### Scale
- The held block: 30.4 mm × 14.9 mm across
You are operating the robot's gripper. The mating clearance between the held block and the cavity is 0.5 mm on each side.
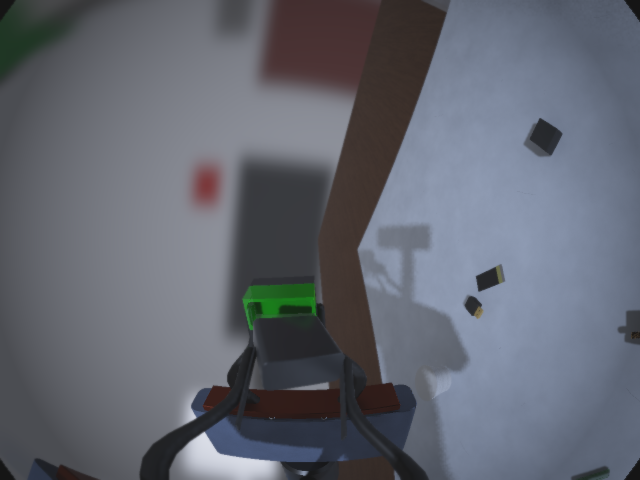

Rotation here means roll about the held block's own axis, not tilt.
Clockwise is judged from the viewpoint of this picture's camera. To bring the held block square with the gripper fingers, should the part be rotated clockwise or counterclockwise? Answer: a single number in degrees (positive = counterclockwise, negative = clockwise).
-0.5
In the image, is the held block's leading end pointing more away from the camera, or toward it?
Away
